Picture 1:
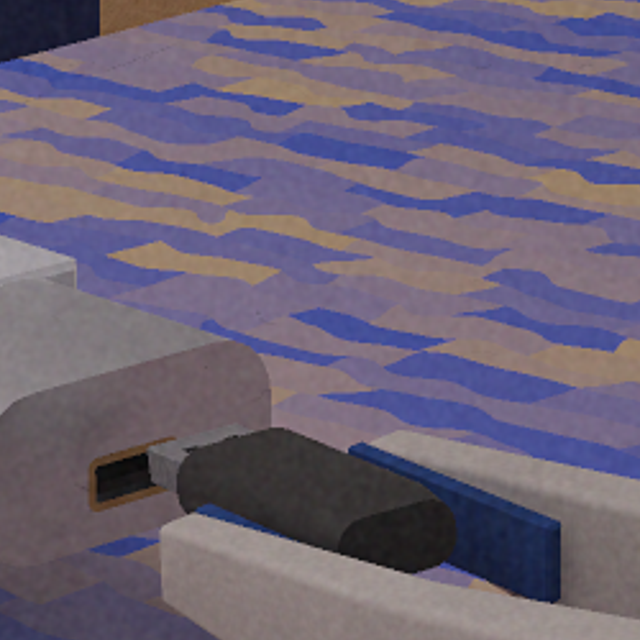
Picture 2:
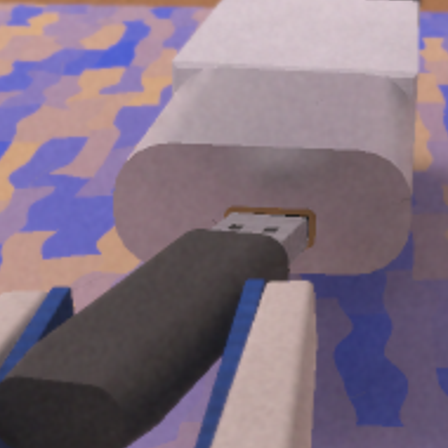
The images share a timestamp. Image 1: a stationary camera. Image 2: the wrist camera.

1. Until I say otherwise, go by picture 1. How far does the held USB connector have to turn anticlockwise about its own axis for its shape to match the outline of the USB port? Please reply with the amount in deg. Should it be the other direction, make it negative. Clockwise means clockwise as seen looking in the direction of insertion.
-4.4
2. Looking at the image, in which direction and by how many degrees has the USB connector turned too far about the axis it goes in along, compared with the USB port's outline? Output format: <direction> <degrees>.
counterclockwise 4.4
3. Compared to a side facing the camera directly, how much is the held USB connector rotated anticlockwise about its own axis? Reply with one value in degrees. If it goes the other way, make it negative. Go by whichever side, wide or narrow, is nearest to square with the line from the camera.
+35.5
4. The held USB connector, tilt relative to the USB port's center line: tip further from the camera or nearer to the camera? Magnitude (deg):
16.1° further
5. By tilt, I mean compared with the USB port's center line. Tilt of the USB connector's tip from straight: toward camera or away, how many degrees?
Away, 16.1°
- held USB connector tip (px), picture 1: [193, 452]
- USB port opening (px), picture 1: [134, 473]
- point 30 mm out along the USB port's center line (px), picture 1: [303, 536]
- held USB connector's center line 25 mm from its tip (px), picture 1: [290, 495]
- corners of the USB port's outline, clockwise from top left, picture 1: [94, 466], [172, 444], [172, 480], [95, 504]
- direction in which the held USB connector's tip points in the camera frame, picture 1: [-0.37, -0.25, 0.90]
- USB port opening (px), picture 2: [270, 227]
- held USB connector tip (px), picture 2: [269, 229]
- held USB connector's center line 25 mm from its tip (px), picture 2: [186, 303]
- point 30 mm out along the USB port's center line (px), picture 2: [234, 340]
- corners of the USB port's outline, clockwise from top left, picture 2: [231, 212], [309, 215], [308, 242], [230, 240]
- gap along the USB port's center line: 9 mm
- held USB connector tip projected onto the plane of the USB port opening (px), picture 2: [278, 200]
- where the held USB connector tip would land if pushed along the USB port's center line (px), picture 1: [141, 434]
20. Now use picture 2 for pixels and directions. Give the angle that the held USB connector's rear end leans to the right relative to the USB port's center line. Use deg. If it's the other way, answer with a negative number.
-16.2
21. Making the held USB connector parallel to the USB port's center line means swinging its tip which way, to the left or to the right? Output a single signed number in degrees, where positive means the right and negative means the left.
-16.2
